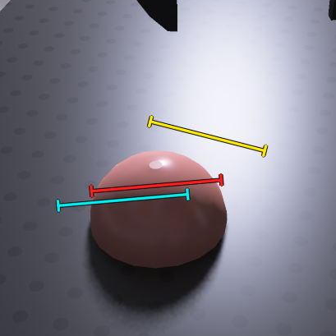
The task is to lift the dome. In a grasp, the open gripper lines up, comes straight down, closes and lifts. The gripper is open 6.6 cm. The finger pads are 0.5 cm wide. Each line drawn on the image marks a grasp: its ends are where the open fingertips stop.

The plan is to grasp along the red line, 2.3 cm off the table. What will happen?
It slips out of the fingers as they lift.
